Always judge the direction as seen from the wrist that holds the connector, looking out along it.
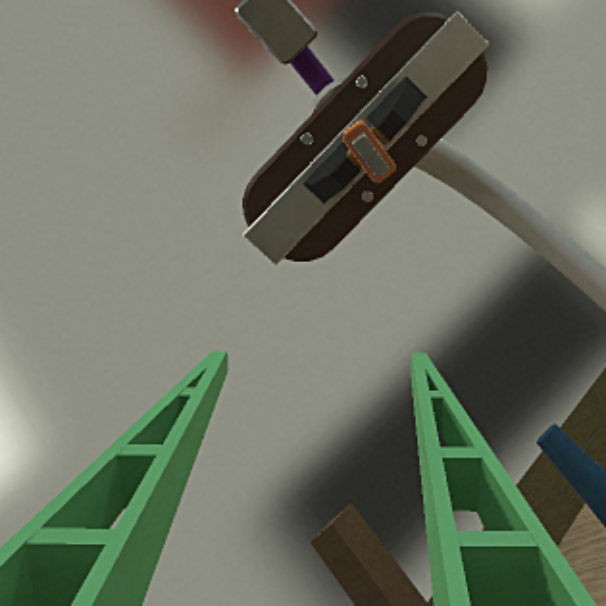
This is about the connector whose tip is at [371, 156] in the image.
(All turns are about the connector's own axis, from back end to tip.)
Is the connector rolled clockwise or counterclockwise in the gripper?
counterclockwise
